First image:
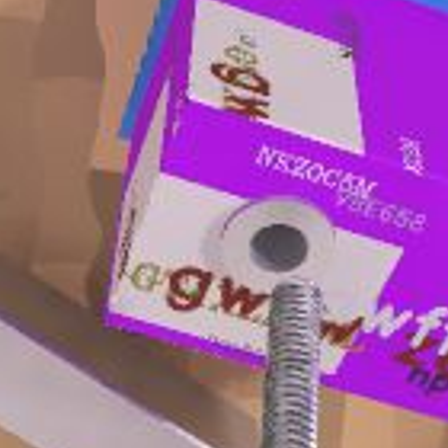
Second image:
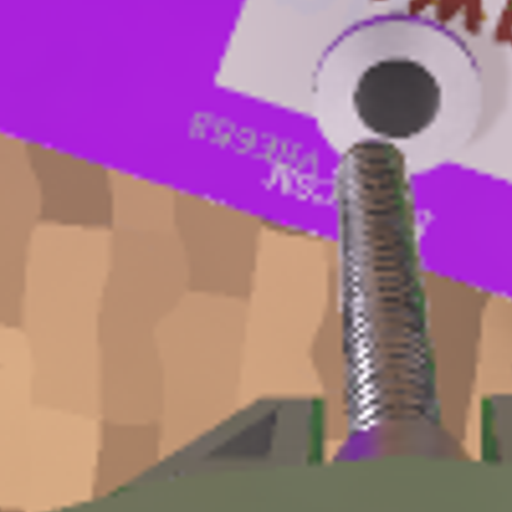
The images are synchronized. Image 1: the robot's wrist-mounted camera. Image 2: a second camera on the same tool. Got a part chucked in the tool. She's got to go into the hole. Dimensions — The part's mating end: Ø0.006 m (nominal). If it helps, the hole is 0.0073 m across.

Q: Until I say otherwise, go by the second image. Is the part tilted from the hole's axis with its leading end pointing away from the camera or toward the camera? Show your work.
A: If it were straight, the part would be seen about 33° from end-on
It's seen about 28° from end-on
Its back end leans 33 - 28 = 5° toward the camera, so its leading end points away from the camera
Answer: away
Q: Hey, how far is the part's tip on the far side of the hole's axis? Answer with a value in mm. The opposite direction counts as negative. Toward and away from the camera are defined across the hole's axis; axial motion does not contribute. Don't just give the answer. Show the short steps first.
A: The second image: leading end at (372,172), hole at (397,98)
The first image: leading end at (296,294), hole at (278,248)
Let g be the gap along the axis, d the offset away from the second image's camera, and s the offset to the right in the second image
s ≈ -1.9 mm
In the second image it looks 5.4 mm out along the axis: 0.52 g + 0.86 d + 0.01 s = 5.4
In the first image it looks 5.3 mm out along the axis: 0.58 g - 0.81 d - 0.04 s = 5.3
Solving: g = 9.7 mm, d = 0.5 mm
Answer: 0.5
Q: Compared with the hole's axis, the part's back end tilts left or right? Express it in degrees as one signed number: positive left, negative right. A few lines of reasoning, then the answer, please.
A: Leading end at (372,172)
30 mm back along its center line: (393,411)
If it were straight, that would be at (366,455)
The difference has a component of 26.4 px right
At about 15.94 px/mm, that's 26.4 / 15.94 = 1.7 mm
Its back end leans asin(1.7 / 30) = 3° that way, so its leading end points left
Answer: -3
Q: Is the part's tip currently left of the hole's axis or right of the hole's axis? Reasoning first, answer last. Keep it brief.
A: Leading end at (372,172), hole at (397,98)
Gap along the axis ≈ 9.6 mm
Pushed straight in, it lands at (374,104)
Its miss has a component of 22.9 px left
Scale that way ≈ 11.97 px/mm
Offset = 22.9 / 11.97 = 1.9 mm
Answer: left
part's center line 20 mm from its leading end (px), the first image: (289,427)
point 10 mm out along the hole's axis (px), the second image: (397,169)
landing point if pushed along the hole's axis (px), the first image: (294,245)
